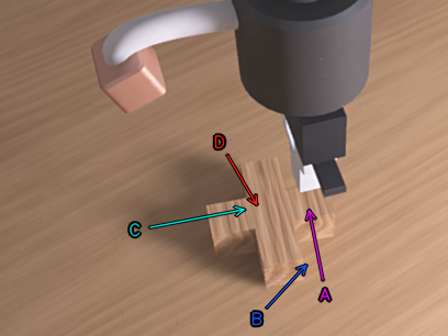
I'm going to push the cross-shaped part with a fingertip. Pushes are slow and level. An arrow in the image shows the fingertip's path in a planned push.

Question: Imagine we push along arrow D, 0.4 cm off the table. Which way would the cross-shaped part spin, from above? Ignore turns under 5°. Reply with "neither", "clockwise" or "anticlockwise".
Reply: neither
